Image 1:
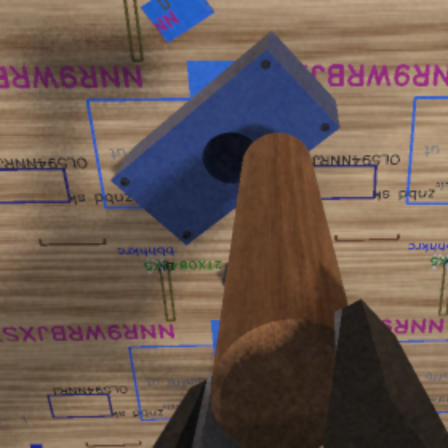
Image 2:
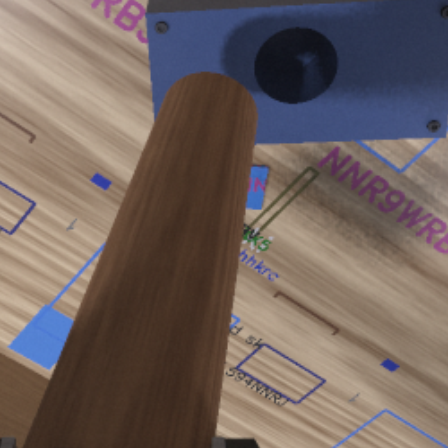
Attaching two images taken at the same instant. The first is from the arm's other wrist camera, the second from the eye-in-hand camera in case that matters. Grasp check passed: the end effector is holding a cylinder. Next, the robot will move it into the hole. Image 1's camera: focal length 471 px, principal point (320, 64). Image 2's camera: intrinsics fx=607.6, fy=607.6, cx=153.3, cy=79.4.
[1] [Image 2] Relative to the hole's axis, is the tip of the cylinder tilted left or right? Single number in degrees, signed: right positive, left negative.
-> 10

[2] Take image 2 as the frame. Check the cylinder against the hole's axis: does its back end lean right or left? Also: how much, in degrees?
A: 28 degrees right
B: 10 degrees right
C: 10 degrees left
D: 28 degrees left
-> C
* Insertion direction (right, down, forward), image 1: [-0.03, -0.33, 0.95]
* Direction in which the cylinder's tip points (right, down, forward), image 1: [-0.11, -0.16, 0.98]
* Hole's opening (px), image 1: (231, 158)
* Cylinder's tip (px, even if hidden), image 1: (277, 164)
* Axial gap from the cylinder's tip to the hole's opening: 3.89 cm
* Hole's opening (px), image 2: (295, 66)
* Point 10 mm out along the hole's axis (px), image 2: (300, 77)
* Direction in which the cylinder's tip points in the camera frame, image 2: [0.22, -0.47, 0.85]
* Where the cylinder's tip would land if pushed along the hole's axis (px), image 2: (207, 64)
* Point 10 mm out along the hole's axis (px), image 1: (229, 168)
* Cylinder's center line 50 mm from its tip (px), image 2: (182, 215)

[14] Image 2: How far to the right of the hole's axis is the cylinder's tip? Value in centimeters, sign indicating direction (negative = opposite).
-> -3.17

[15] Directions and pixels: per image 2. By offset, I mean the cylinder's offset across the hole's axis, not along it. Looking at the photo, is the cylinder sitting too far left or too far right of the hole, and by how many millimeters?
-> Too far left, 31.7 mm

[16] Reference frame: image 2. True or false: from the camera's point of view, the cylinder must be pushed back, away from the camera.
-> True

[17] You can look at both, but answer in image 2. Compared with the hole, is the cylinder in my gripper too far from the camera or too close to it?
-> It's too close to the camera.
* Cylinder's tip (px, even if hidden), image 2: (210, 111)
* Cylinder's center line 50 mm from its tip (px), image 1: (280, 219)

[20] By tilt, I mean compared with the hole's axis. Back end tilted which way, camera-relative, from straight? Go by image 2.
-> Away from the camera.

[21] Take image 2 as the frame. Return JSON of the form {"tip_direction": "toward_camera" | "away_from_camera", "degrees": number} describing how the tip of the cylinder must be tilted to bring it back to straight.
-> {"tip_direction": "away_from_camera", "degrees": 2}
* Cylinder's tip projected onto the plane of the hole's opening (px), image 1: (281, 124)

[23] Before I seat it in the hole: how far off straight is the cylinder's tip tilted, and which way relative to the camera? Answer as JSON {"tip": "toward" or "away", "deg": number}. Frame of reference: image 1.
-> {"tip": "away", "deg": 10}

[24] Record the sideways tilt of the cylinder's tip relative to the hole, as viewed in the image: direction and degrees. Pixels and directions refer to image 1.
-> Left, 2°

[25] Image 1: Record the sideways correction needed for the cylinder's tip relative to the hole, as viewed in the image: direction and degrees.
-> Right, 2°
